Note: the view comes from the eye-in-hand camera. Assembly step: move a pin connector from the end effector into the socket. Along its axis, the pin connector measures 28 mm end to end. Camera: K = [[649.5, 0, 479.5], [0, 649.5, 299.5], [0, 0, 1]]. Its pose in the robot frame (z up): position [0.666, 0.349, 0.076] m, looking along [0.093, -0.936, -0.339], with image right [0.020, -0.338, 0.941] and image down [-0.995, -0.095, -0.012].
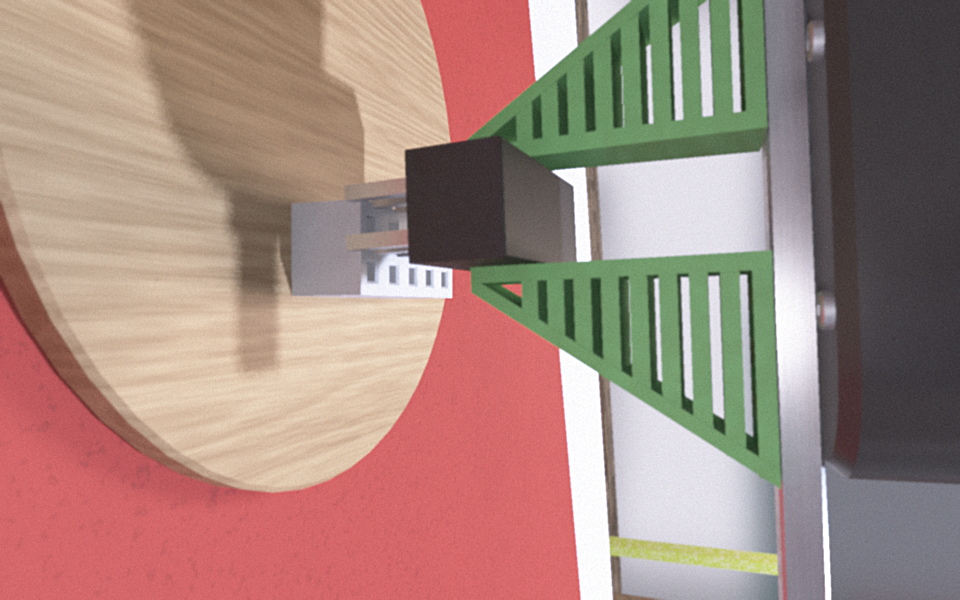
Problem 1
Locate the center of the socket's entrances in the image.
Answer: (412, 255)
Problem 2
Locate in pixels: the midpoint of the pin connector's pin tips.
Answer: (398, 229)
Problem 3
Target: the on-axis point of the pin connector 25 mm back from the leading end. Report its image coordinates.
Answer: (527, 216)
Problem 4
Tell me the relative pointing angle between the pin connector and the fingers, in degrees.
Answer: 3 degrees
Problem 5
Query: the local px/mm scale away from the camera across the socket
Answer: 2.2
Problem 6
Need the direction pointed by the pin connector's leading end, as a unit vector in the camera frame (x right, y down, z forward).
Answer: [-0.92, 0.05, 0.38]
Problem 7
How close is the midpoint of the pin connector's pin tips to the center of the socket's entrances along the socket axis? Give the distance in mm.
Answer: 1.1 mm
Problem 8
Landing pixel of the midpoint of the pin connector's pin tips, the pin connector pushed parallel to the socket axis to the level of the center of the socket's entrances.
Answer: (393, 229)
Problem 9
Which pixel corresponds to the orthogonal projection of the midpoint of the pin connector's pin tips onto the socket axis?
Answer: (418, 255)
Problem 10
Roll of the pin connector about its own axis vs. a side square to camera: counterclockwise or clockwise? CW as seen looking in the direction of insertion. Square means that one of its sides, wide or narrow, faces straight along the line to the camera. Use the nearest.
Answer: clockwise
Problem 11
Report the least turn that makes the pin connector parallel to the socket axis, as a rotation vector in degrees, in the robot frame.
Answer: [3, -2, 0]
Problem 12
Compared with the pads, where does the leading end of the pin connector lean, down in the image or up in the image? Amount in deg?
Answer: down, 1 degree
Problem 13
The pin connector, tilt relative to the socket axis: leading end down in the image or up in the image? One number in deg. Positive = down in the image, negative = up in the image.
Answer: 2
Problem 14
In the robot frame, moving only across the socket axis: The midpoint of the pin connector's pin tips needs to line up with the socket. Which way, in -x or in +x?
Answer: -x
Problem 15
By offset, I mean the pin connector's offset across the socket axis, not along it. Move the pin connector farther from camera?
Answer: Yes
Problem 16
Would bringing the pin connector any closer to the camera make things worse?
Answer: Yes
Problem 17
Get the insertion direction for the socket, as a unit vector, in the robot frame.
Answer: [0.00, 0.00, -1.00]
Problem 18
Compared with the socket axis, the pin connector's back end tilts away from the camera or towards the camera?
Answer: towards
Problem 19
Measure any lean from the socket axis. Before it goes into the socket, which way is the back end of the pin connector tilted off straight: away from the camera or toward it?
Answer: The back end is tilted 3° toward the camera.
